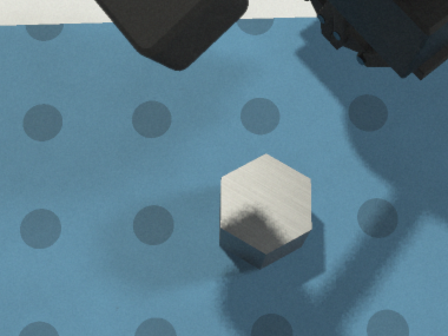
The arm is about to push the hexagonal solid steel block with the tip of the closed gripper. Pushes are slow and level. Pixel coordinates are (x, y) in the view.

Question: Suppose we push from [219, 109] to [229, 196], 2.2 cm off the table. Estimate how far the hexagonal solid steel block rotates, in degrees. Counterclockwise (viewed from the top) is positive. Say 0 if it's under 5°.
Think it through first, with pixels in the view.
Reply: In the view, it goes mostly down.
The center of mass is at [263, 213].
The push's line passes left of the center of mass.
Pushing down, left of the center of mass, turns it counterclockwise.
Answer: 15
